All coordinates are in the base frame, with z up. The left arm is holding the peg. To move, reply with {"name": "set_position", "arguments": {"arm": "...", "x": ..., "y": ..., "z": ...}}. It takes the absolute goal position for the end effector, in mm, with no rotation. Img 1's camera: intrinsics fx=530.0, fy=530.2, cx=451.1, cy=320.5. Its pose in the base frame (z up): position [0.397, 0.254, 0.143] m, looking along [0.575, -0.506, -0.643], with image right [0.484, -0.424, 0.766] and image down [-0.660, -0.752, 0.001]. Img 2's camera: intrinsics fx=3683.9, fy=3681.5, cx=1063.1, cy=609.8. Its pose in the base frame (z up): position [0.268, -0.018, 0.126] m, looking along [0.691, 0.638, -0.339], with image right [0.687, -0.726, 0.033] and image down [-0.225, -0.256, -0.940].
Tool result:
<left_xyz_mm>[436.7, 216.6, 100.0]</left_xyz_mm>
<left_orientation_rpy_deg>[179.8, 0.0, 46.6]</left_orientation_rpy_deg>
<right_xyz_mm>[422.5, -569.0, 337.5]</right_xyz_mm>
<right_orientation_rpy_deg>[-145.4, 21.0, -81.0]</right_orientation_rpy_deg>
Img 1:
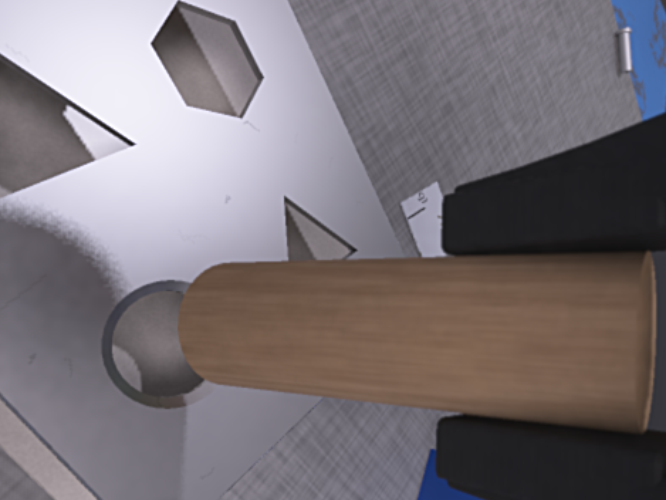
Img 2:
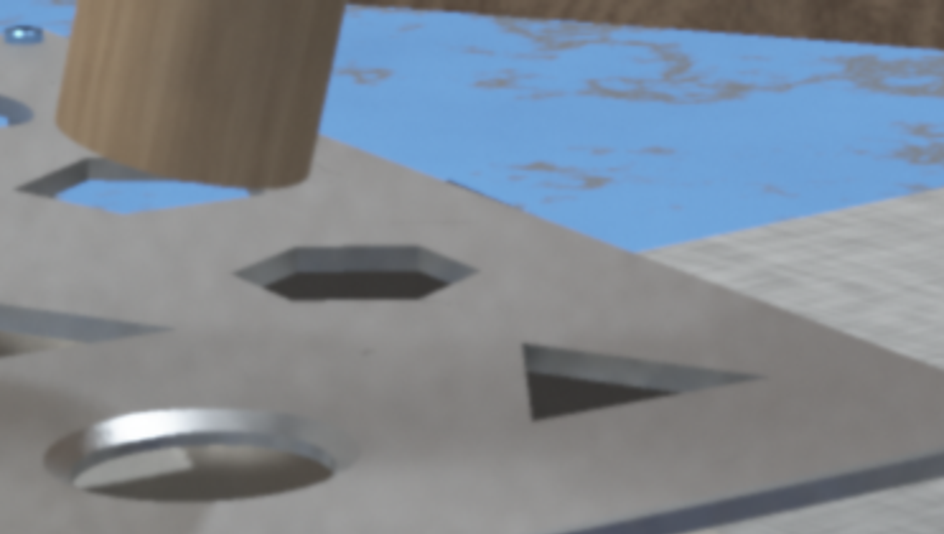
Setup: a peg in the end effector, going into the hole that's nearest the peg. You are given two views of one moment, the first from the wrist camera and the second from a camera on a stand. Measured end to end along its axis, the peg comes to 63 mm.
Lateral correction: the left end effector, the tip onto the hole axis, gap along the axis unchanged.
{"name": "set_position", "arguments": {"arm": "left", "x": 434.8, "y": 213.0, "z": 100.0}}
